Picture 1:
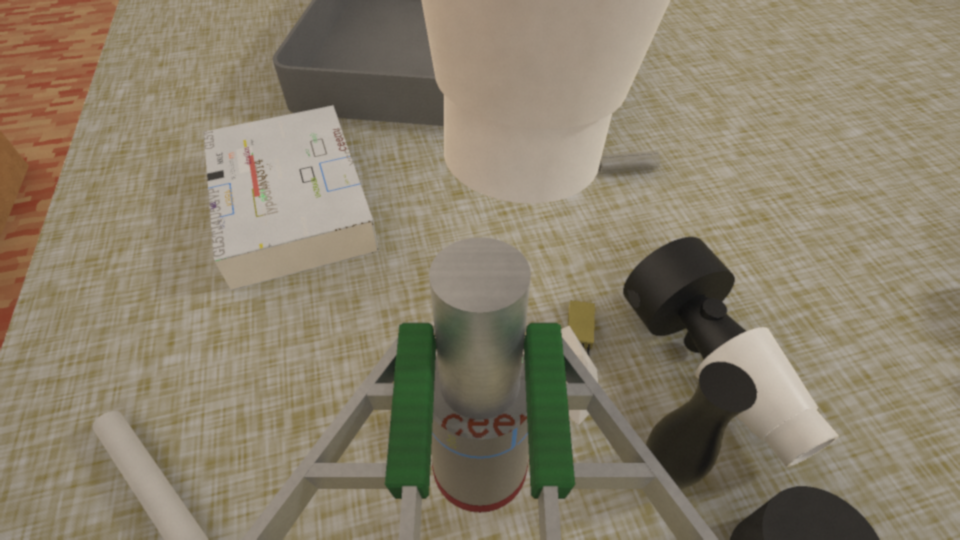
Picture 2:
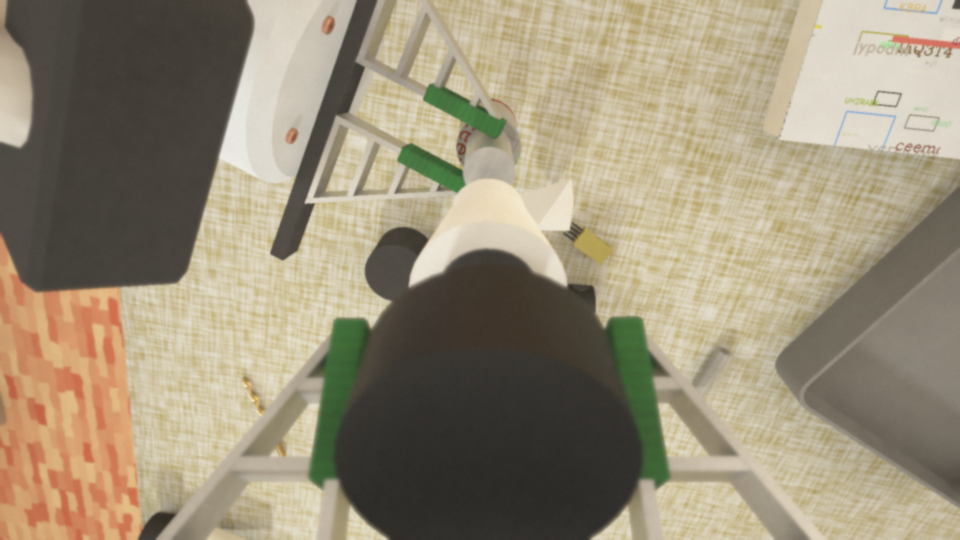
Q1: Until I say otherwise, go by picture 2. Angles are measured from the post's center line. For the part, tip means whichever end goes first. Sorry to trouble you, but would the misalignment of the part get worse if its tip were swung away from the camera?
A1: No
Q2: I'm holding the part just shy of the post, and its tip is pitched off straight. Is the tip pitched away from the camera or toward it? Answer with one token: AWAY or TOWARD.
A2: TOWARD
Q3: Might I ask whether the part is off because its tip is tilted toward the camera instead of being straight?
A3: Yes
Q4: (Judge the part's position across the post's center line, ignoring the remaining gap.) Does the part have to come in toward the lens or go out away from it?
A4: in
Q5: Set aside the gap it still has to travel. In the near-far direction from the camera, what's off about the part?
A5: It's too far from the camera.
